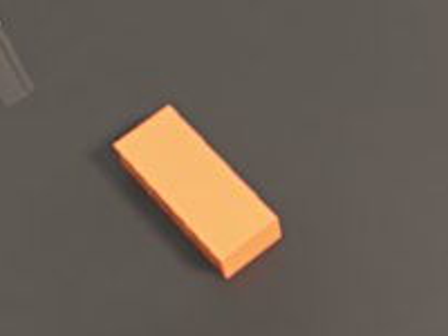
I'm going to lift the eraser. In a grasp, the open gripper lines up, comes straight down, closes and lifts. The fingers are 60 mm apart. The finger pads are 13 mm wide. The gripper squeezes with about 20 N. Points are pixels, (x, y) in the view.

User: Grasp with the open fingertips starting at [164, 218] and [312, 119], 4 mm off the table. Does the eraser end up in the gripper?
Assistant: Yes.
